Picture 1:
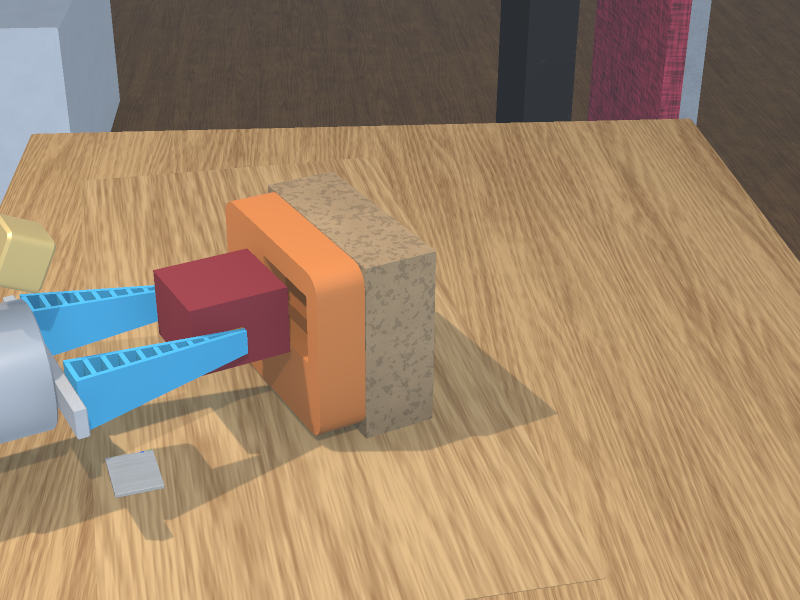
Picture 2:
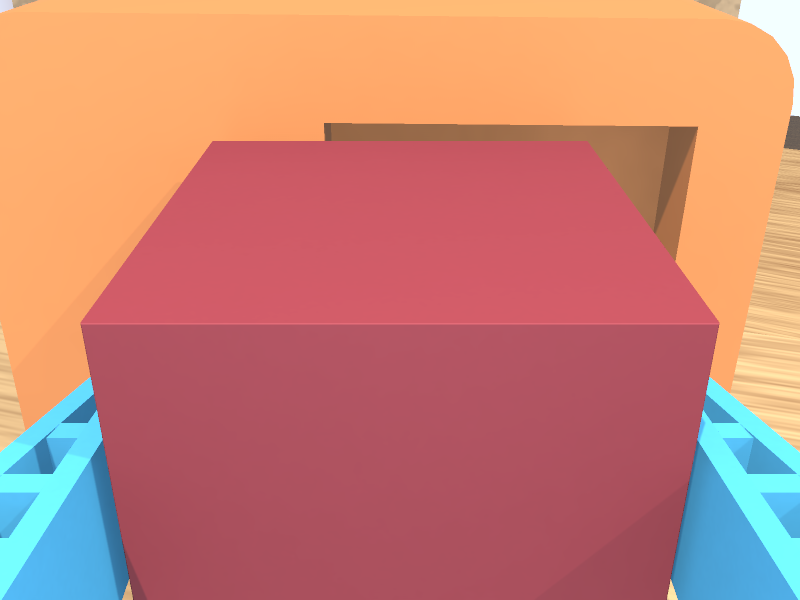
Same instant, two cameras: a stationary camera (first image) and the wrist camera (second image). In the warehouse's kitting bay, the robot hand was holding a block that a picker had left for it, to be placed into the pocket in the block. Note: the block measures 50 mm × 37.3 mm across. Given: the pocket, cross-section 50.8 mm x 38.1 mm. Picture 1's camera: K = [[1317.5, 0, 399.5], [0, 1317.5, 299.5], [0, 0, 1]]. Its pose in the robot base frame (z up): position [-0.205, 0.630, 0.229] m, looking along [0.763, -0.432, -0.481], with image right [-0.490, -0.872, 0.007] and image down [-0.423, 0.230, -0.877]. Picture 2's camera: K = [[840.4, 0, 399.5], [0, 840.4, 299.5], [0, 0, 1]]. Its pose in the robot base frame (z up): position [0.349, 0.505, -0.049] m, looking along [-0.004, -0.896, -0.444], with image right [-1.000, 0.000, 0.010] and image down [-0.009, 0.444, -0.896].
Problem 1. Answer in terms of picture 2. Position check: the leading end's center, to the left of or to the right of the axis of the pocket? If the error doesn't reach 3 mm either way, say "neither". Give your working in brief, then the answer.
Leading end at (400, 268), pocket at (502, 254)
Gap along the axis ≈ 2.8 mm
Pushed straight in, it lands at (400, 260)
Its miss has a component of 102.3 px to the left
Scale that way ≈ 6.87 px/mm
Offset = 102.3 / 6.87 = 14.9 mm
Answer: left

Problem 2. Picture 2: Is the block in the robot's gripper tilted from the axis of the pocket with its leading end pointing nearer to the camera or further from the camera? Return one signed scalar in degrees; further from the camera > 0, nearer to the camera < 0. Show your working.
Leading end at (400, 268)
50 mm back along its center line: (399, 496)
If it were straight, that would be at (399, 496)
The difference has a component of 0.0 px further from the camera
At about 8.87 px/mm, that's 0.0 / 8.87 = 0.0 mm
Its rear end leans asin(0.0 / 50) = 0° that way
Answer: 0

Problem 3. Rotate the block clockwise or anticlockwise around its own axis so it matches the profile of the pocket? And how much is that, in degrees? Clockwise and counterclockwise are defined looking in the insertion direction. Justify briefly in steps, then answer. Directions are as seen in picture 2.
Across its leading end, its midline runs from (225, 268) to (574, 268)
Matched to the pocket, that would run from (225, 267) to (574, 270)
So it's rolled about 1° anticlockwise
Answer: 1° clockwise
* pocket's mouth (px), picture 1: (285, 308)
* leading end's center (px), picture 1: (268, 299)
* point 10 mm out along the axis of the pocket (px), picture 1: (267, 313)
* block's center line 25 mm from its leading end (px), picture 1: (223, 310)
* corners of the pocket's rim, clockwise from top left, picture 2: (323, 122), (698, 126), (657, 368), (331, 365)
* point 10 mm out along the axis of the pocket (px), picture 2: (510, 283)
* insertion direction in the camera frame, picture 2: [0.00, -0.44, 0.90]
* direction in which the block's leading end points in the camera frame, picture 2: [0.00, -0.44, 0.90]
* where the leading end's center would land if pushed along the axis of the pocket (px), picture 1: (273, 298)
